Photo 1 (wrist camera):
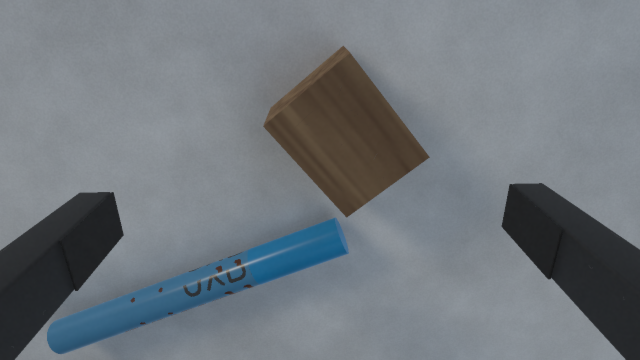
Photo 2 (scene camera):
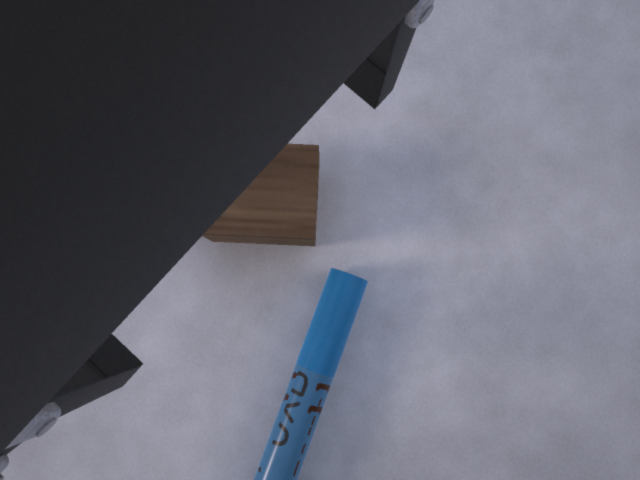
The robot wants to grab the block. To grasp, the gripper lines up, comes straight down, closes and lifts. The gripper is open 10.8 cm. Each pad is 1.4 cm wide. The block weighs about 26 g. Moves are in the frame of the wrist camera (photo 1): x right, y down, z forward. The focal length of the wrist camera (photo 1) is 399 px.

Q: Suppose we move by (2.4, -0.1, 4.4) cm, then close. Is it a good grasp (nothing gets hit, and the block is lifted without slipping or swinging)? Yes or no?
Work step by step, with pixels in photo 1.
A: Open fingertips: (238, 201) and (515, 196)
Their height above the table: 1.4 cm
Way in: clear.
The fingers overlap it by 1.3 cm from their tips.
They meet a corner or a slope.
That's too steep for friction to hold.
Answer: No

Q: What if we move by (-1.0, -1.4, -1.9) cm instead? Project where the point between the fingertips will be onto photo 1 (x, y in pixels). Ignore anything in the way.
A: (271, 155)

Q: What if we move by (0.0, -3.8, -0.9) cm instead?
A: (313, 66)

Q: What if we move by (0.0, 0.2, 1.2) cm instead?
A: (314, 213)

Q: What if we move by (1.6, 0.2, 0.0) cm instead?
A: (370, 218)

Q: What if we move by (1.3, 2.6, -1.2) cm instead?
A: (365, 317)

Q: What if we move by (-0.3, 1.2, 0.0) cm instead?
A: (302, 253)
